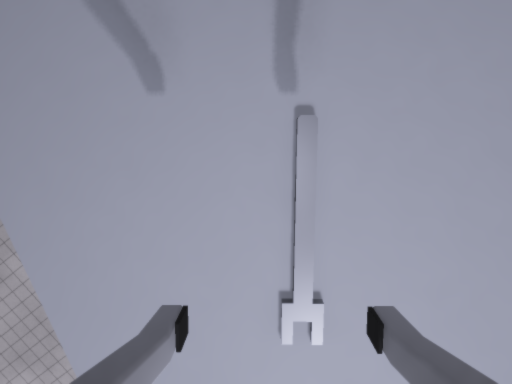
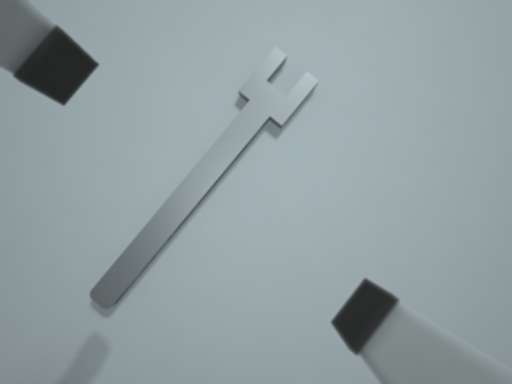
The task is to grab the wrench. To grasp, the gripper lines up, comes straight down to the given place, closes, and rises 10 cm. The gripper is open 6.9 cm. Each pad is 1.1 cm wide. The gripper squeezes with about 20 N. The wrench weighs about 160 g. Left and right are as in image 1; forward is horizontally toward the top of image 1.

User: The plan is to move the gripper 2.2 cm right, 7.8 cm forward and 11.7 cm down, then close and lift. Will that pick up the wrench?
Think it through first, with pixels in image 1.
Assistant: Open fingertips: (253, 127) and (354, 127)
Their height above the table: 0.3 cm
Way in: clear.
The fingers overlap it by 0.5 cm from their tips.
Width at the pads: 1.3 cm
Once gripped, the pads press on it head-on.
Weight: about 160 g
Center of mass: (303, 244), 8.2 cm horizontally from the middle of where it's gripped
The pads can hold that.
Answer: Yes
